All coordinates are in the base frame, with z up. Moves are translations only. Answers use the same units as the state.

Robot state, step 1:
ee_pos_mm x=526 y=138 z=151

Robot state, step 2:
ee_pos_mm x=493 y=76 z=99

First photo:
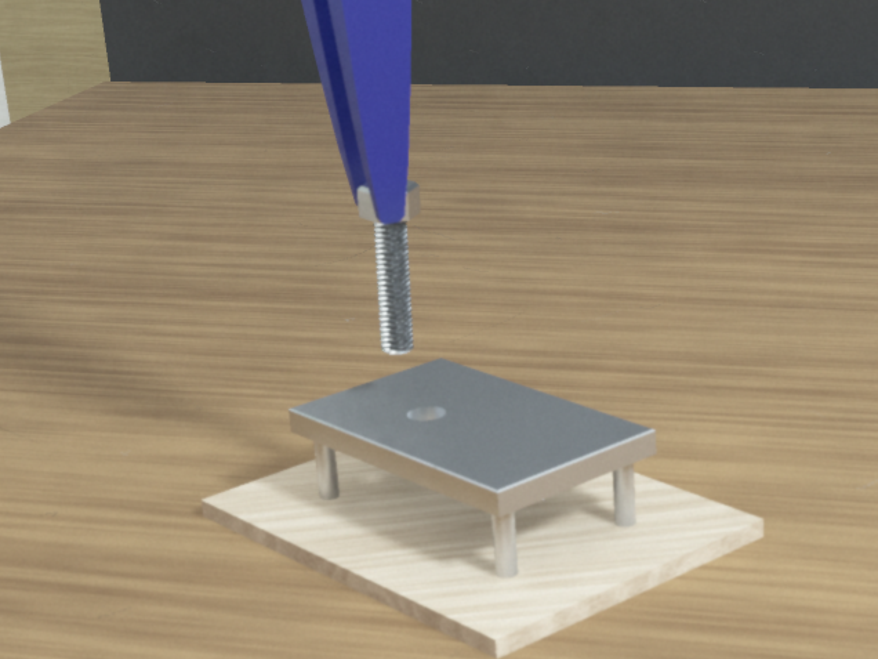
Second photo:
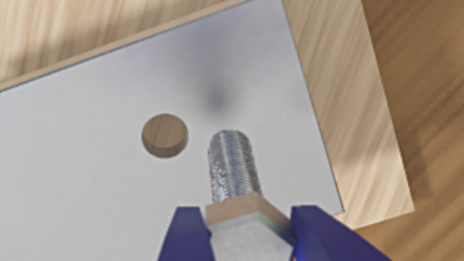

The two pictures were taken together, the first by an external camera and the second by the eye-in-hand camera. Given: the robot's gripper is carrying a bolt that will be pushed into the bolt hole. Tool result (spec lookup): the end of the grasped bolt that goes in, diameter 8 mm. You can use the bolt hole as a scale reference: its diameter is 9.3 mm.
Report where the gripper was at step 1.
x=526 y=138 z=151
